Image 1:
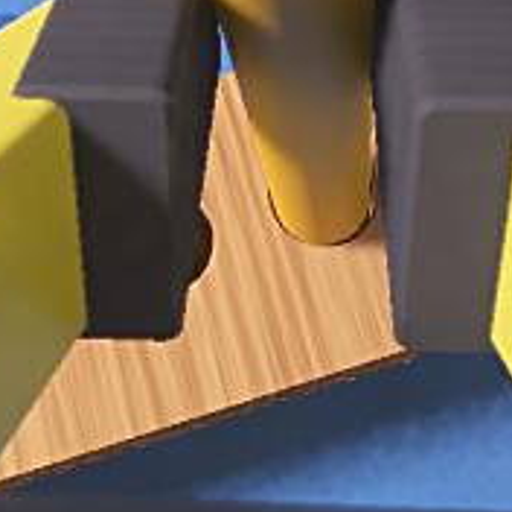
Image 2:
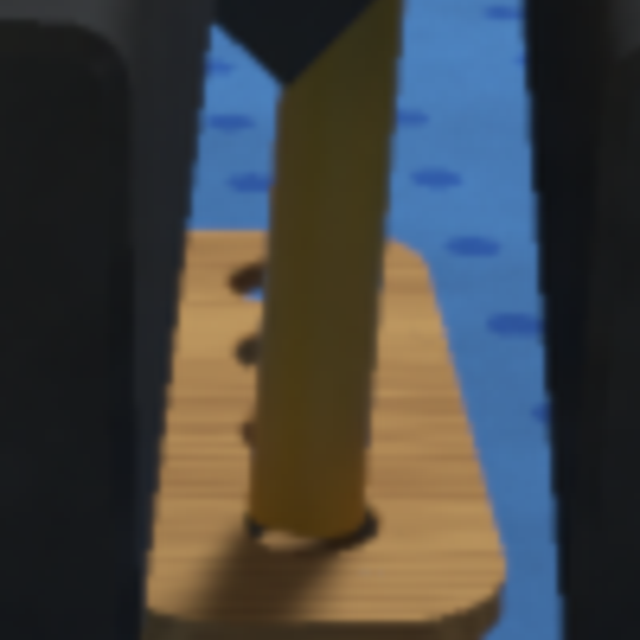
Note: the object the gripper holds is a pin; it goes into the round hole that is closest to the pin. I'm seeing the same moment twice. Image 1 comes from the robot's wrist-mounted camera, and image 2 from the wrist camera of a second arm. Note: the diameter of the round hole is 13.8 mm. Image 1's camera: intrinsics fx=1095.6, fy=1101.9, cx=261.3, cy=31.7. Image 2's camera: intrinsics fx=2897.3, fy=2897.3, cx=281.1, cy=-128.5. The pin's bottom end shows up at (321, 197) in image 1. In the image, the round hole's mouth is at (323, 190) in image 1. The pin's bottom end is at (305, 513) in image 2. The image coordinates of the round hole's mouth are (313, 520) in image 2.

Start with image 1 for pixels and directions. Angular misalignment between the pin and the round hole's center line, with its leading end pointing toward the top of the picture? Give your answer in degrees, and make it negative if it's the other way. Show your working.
Leading end at (321, 197)
50 mm back along its center line: (303, 56)
If it were straight, that would be at (339, 73)
The difference has a component of 18.5 px toward the top of the picture
At about 10.95 px/mm, that's 18.5 / 10.95 = 1.7 mm
Its tail end leans asin(1.7 / 50) = 2° that way, so its leading end points toward the bottom of the picture
Answer: -2

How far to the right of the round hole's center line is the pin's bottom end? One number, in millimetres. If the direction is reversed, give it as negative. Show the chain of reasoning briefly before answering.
Leading end at (321, 197), round hole at (323, 190)
Gap along the axis ≈ 0.6 mm
Pushed straight in, it lands at (321, 198)
Its miss has a component of 2.2 px to the left
Scale that way ≈ 7.7 px/mm
Offset = 2.2 / 7.7 = 0.3 mm
Answer: -0.3

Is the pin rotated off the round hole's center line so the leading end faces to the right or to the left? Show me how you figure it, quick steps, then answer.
Leading end at (321, 197)
50 mm back along its center line: (303, 56)
If it were straight, that would be at (339, 73)
The difference has a component of 36.4 px to the left
At about 11.51 px/mm, that's 36.4 / 11.51 = 3.2 mm
Its tail end leans asin(3.2 / 50) = 4° that way, so its leading end points to the right
Answer: Right

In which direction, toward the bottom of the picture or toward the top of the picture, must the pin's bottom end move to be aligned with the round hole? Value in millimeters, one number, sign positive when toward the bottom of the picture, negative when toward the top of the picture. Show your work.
Leading end at (321, 197), round hole at (323, 190)
Gap along the axis ≈ 0.6 mm
Pushed straight in, it lands at (321, 198)
Its miss has a component of 7.5 px toward the bottom of the picture
Scale that way ≈ 7.64 px/mm
Offset = 7.5 / 7.64 = 1.0 mm
Answer: -1.0
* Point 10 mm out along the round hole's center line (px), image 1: (326, 172)
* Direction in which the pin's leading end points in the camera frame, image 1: [0.08, 0.38, 0.92]
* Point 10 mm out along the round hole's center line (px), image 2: (316, 432)
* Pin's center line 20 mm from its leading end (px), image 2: (319, 331)
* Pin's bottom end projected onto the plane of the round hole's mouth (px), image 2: (305, 518)
